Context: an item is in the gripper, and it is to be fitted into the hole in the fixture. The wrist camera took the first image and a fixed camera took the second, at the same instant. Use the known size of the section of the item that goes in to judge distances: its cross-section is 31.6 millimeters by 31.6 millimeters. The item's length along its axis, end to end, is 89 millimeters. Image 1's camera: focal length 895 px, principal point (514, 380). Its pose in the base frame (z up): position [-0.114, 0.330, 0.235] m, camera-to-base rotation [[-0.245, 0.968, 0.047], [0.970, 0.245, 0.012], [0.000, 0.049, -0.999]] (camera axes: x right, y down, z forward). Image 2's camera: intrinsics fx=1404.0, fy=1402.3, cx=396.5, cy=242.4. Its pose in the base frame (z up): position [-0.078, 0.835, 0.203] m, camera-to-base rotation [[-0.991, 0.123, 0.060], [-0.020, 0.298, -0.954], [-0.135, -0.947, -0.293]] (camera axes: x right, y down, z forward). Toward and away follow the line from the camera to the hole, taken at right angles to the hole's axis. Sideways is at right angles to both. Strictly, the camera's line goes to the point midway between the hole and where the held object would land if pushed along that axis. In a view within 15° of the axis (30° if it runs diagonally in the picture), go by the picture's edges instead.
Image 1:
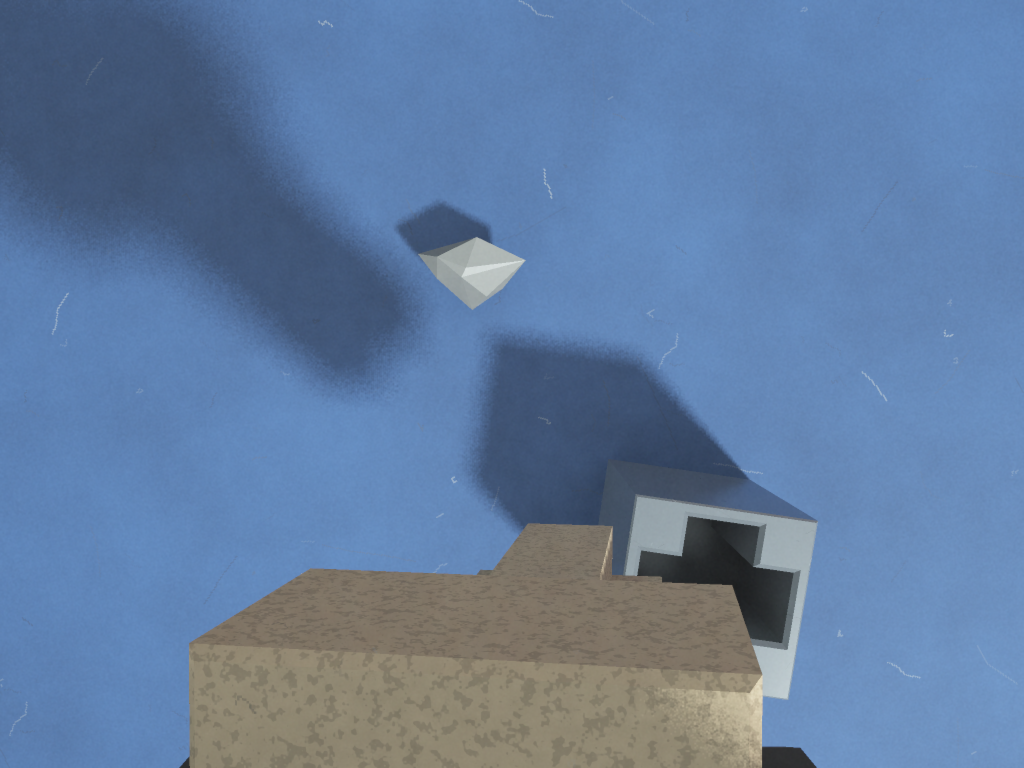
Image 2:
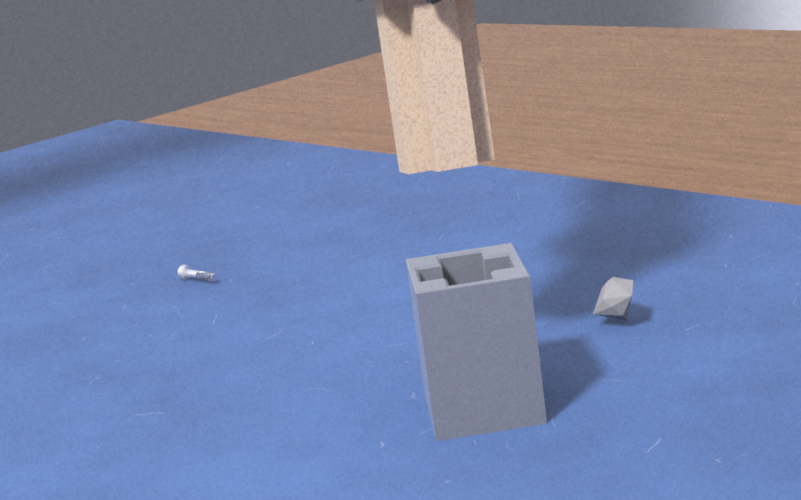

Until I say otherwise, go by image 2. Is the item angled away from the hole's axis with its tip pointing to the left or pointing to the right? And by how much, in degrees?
Right, 1°
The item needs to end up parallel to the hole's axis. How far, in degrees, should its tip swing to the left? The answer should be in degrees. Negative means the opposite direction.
+1
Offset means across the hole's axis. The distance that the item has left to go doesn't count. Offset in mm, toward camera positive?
-32 mm
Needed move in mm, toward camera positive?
32 mm
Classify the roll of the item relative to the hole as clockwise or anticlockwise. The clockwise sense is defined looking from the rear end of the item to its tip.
Anticlockwise
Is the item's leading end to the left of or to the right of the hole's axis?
Left
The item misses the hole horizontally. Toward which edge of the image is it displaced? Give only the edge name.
left
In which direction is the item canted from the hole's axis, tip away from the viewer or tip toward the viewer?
Toward
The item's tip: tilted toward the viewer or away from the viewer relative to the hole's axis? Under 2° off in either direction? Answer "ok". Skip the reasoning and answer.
Toward
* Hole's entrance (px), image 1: (712, 598)
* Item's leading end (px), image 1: (569, 615)
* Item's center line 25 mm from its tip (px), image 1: (553, 663)
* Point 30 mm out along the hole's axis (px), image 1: (751, 649)
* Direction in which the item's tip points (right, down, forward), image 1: [0.15, -0.03, 0.99]
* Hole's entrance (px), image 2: (465, 266)
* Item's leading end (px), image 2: (446, 165)
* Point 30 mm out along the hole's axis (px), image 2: (454, 181)
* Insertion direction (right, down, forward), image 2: [0.13, 0.95, 0.29]
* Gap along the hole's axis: 28 mm
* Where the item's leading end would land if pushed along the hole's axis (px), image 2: (456, 240)
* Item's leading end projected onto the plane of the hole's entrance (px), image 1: (561, 572)
